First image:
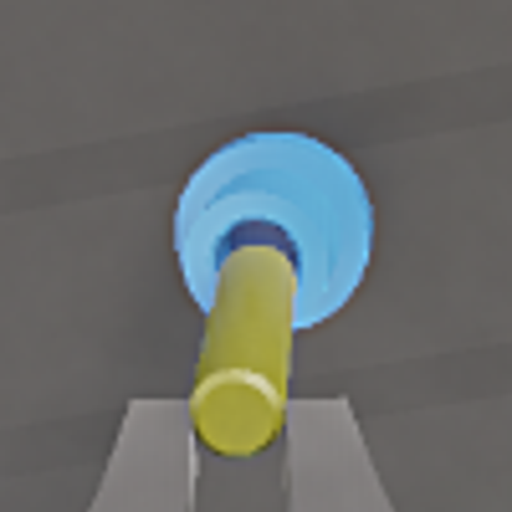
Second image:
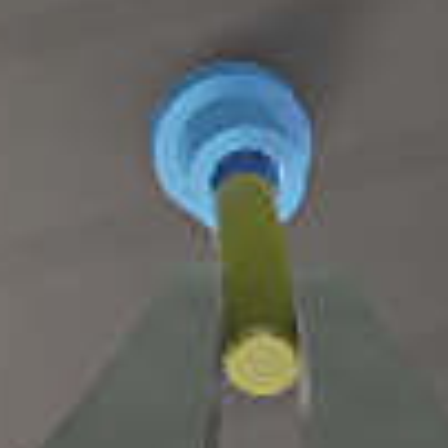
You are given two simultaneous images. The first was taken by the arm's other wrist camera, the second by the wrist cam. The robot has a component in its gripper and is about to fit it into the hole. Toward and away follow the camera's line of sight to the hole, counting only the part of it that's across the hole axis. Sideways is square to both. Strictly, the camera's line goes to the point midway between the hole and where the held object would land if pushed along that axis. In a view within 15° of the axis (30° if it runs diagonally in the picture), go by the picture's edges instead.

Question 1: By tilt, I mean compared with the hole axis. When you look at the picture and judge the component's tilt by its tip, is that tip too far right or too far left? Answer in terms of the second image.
The tip is too far right.
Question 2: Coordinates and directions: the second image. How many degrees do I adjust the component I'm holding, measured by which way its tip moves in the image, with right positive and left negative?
-6°
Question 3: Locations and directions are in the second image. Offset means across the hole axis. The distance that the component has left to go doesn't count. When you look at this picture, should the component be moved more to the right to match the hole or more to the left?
right
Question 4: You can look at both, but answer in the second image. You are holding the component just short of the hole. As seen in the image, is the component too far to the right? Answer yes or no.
No
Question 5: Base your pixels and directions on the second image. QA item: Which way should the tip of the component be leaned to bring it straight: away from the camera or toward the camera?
The tip should be leaned 3° toward the camera.
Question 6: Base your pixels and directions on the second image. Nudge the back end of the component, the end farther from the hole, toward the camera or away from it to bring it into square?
Away from it
